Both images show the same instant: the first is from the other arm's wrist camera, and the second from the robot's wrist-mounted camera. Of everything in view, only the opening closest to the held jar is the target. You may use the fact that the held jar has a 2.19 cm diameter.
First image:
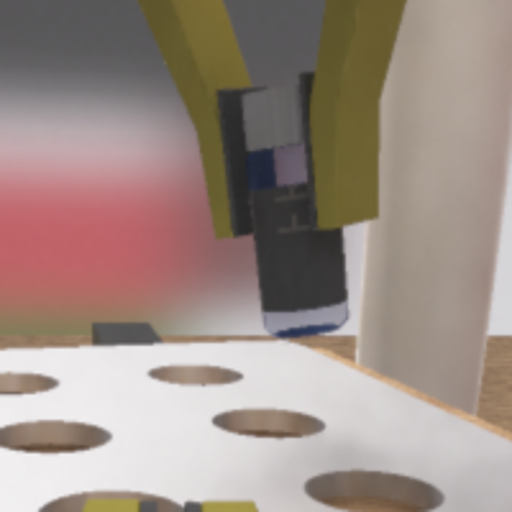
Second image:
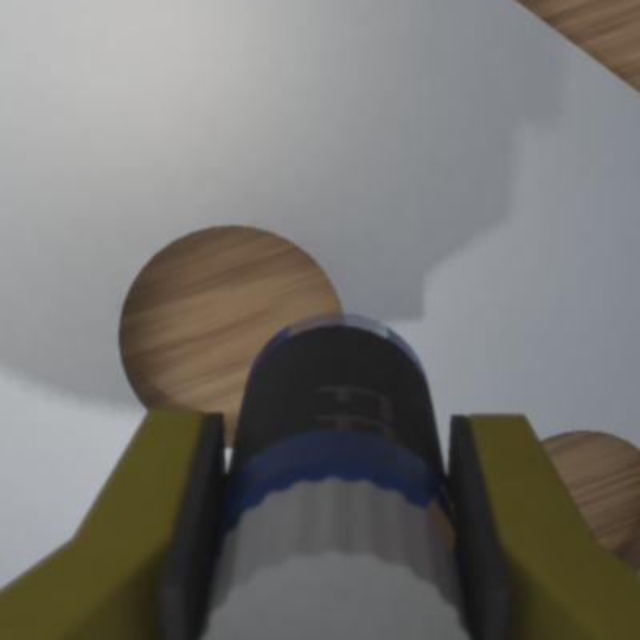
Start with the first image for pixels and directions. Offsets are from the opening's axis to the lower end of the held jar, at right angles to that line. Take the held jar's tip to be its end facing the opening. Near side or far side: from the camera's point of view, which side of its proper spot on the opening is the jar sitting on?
Near side

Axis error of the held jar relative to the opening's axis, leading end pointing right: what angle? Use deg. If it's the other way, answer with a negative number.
9.7

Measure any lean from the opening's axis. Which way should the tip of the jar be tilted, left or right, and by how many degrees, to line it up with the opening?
Left, 9.7 degrees

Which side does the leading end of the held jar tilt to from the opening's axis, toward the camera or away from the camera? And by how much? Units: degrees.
toward, 1.3°

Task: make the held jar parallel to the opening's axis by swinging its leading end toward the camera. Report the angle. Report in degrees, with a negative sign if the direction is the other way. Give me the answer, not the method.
-1.3
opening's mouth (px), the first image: (268, 422)
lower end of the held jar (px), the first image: (307, 331)
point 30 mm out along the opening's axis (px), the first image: (275, 309)
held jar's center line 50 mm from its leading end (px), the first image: (287, 115)
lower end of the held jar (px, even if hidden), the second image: (337, 397)
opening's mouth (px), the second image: (234, 342)
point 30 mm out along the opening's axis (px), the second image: (252, 408)
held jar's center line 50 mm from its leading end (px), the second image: (335, 629)
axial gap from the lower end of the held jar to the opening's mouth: 26 mm
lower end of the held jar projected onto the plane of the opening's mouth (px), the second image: (309, 341)
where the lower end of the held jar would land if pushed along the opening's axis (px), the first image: (299, 430)

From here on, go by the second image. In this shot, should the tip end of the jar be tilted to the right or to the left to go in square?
It should be tilted to the left.

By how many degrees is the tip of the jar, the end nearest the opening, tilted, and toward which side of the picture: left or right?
9.7° to the right
